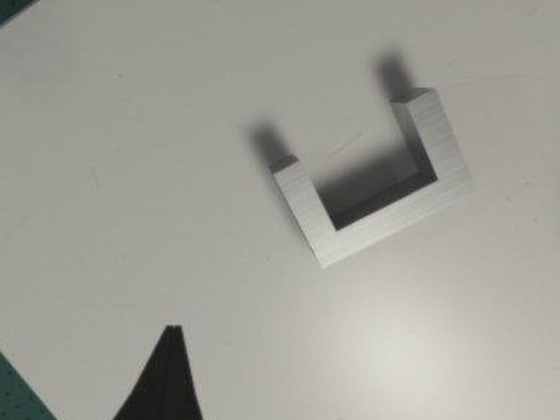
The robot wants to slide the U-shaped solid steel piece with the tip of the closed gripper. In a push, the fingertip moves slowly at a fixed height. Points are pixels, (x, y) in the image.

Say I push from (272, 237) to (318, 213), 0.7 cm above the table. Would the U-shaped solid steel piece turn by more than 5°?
No
